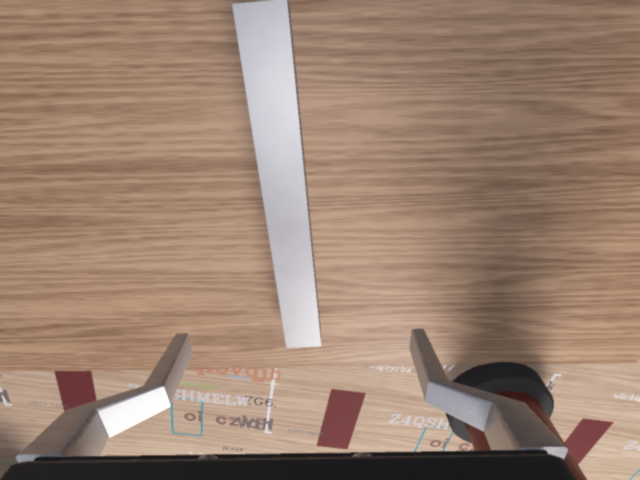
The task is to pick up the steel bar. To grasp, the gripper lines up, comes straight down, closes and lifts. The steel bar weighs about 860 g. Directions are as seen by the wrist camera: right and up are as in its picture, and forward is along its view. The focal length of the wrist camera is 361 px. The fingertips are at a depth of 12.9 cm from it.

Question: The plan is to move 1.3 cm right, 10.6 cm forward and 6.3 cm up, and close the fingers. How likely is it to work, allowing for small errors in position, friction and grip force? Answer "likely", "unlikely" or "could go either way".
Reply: could go either way

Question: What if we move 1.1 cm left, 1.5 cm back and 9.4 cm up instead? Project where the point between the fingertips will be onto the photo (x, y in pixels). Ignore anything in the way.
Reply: (261, 58)

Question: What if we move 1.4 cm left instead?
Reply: (260, 341)

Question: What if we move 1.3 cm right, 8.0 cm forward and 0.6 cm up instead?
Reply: (330, 291)

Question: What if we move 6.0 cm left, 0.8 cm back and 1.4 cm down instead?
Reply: (120, 390)

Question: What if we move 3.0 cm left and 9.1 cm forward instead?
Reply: (258, 299)

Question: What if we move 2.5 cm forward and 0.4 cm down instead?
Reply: (303, 333)

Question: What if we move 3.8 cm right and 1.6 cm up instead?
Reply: (406, 297)

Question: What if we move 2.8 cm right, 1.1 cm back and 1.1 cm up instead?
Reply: (383, 317)
